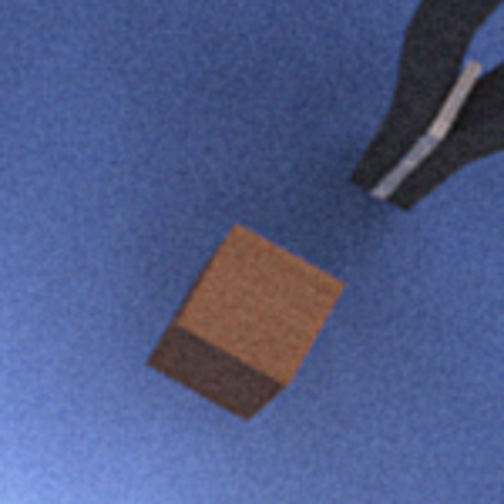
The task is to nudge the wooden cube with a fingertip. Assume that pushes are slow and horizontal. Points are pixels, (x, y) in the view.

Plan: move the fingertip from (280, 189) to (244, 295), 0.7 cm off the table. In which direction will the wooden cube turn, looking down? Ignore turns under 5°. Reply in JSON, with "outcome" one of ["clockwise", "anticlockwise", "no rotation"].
{"outcome": "no rotation"}
